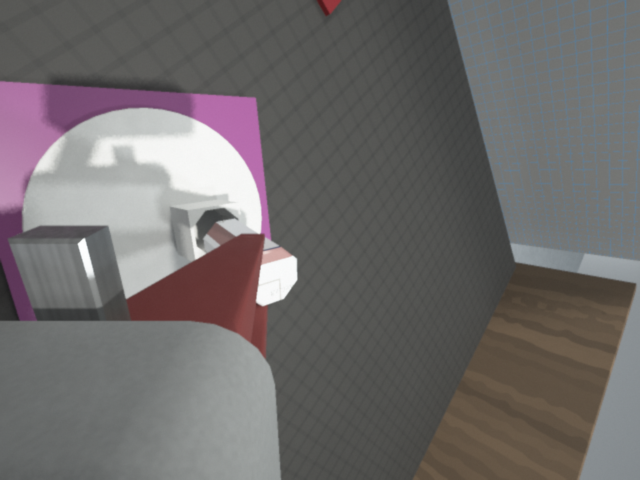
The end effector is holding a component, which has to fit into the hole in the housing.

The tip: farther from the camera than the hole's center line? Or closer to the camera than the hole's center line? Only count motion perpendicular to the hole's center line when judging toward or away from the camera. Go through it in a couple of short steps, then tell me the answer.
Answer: Tip at [227, 241], hole at [218, 232]
Gap along the axis ≈ 9.5 mm
Pushed straight in, it lands at [220, 239]
Its miss has a component of 4.6 px farther from the camera
Scale that way ≈ 1.5 px/mm
Offset = 4.6 / 1.5 = 3.1 mm
So: farther
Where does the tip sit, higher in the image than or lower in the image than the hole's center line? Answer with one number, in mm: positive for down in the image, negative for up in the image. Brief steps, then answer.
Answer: Tip at [227, 241], hole at [218, 232]
Gap along the axis ≈ 9.5 mm
Pushed straight in, it lands at [220, 239]
Its miss has a component of 6.4 px down in the image
Scale that way ≈ 1.6 px/mm
Offset = 6.4 / 1.6 = 4.0 mm
So: 4.0
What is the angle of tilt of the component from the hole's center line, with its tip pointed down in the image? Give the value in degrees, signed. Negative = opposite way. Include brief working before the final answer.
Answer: Tip at [227, 241]
50 mm back along its center line: [265, 271]
If it were straight, that would be at [271, 256]
The difference has a component of 16.2 px down in the image
At about 2.03 px/mm, that's 16.2 / 2.03 = 8.0 mm
Its tail end leans asin(8.0 / 50) = 9° that way, so its tip points up in the image
So: -9
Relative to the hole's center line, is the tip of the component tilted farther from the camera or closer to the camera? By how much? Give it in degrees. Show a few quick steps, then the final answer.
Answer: Tip at [227, 241]
50 mm back along its center line: [265, 271]
If it were straight, that would be at [271, 256]
The difference has a component of 0.8 px closer to the camera
At about 1.68 px/mm, that's 0.8 / 1.68 = 0.5 mm
Its tail end leans asin(0.5 / 50) = 1° that way, so its tip points farther from the camera
So: farther, 1°
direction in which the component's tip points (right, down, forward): [-0.59, -0.29, 0.76]
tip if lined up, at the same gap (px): [224, 234]
